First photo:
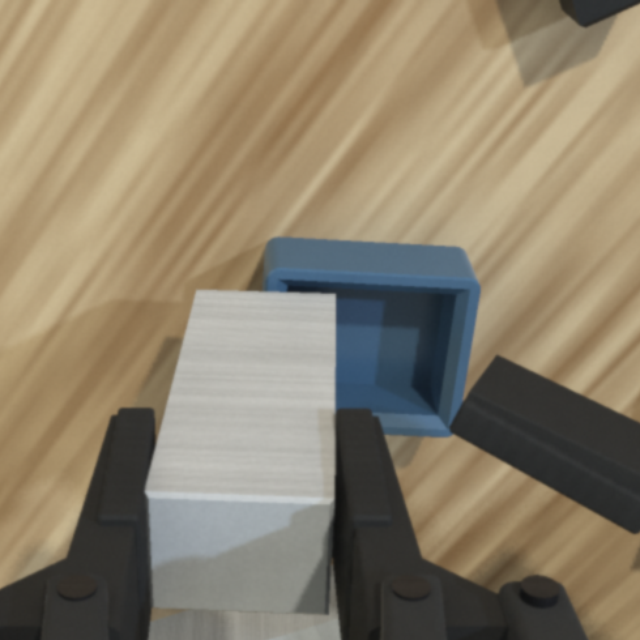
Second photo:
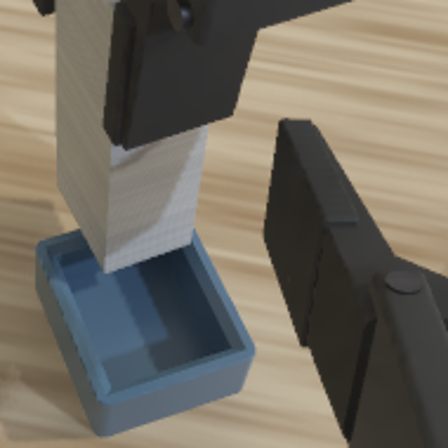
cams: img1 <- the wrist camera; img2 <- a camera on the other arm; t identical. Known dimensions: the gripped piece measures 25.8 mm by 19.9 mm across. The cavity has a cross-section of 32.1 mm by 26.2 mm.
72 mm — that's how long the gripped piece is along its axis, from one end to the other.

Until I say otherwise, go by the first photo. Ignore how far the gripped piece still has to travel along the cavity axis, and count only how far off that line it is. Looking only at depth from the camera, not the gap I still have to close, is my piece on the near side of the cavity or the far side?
It's on the near side.

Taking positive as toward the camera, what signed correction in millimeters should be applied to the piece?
-6.7 mm

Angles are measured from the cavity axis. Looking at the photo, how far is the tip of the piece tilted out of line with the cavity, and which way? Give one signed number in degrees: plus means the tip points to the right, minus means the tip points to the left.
4°

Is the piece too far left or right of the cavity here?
left

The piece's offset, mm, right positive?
-18.7 mm

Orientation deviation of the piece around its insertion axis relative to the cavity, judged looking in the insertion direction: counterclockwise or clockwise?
counterclockwise
